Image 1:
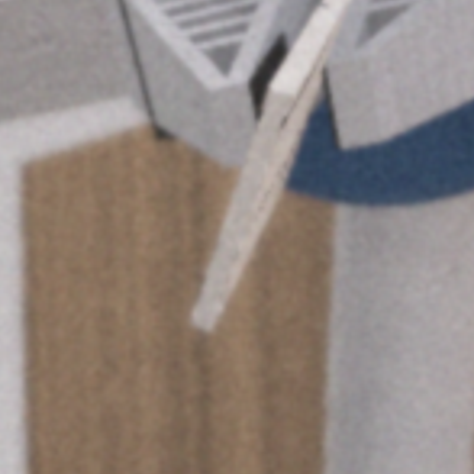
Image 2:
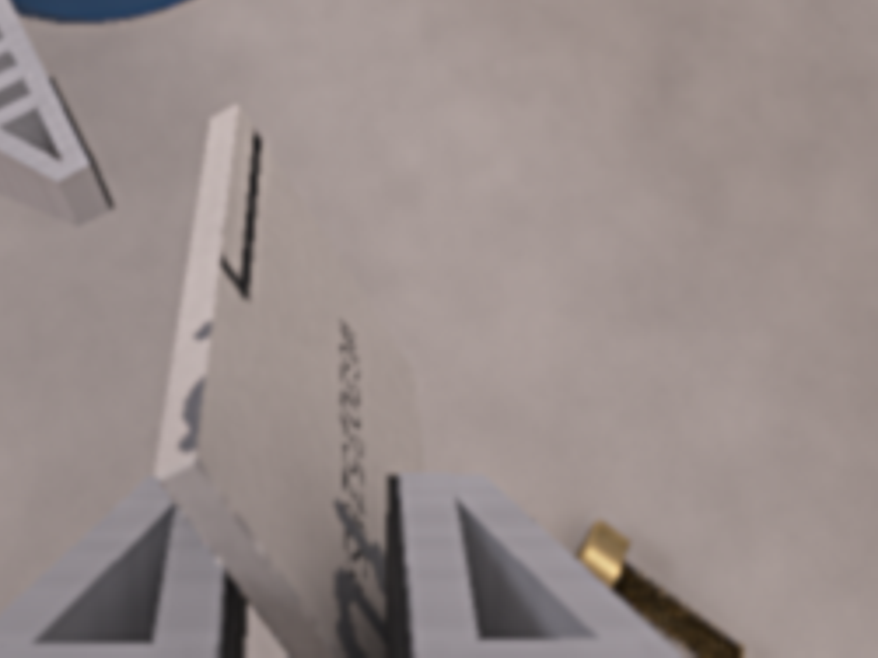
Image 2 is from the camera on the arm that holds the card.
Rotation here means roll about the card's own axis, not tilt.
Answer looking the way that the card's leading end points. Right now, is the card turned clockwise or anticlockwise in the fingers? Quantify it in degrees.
anticlockwise, 30 degrees
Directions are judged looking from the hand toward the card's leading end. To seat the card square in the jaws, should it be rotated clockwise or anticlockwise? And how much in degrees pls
clockwise, 30 degrees
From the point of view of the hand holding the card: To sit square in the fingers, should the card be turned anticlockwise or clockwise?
clockwise
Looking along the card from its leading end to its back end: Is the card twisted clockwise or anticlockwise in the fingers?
clockwise
